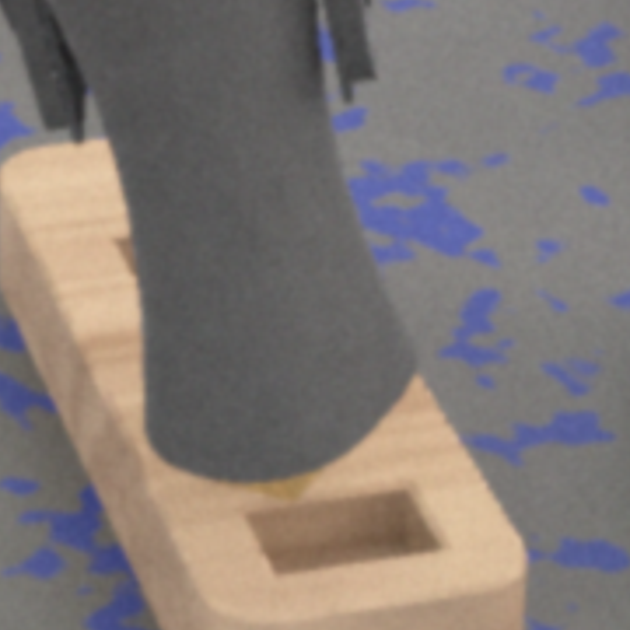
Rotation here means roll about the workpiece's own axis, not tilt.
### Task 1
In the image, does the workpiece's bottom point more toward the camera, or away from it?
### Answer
away
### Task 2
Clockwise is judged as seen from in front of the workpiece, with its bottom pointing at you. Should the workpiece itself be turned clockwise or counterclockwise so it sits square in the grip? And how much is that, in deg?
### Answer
clockwise, 32°
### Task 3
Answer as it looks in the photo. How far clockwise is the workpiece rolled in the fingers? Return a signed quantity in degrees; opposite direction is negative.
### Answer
32
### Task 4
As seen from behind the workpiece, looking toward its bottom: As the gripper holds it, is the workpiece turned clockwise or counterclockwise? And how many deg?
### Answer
clockwise, 32°
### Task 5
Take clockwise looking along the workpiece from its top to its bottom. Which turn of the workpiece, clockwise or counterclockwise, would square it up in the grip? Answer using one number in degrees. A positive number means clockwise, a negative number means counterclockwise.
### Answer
-32
